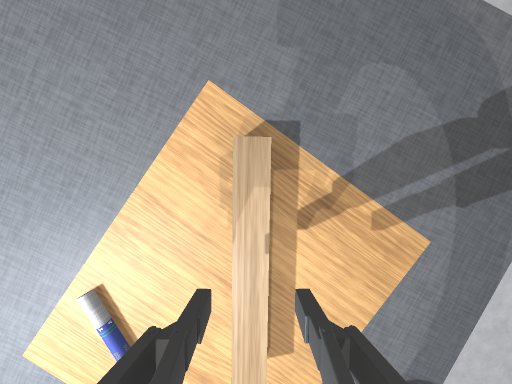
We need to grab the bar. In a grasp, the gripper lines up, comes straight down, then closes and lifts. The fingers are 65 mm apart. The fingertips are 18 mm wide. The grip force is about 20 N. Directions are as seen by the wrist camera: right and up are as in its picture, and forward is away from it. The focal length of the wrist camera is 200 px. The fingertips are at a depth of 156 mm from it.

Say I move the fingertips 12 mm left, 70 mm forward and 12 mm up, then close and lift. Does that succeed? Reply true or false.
true
